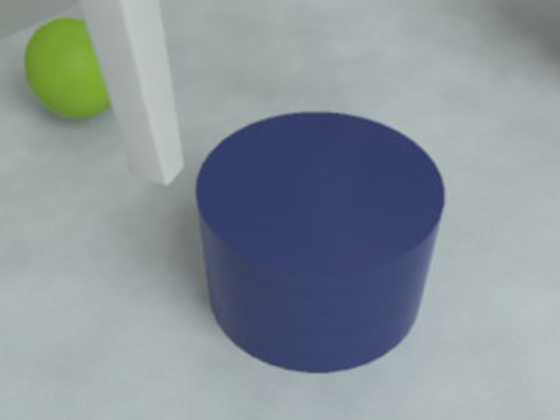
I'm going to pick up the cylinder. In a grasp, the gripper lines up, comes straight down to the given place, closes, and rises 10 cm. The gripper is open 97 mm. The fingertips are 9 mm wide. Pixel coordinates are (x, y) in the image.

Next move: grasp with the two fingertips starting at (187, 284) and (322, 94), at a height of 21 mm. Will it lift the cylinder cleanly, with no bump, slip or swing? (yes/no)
no
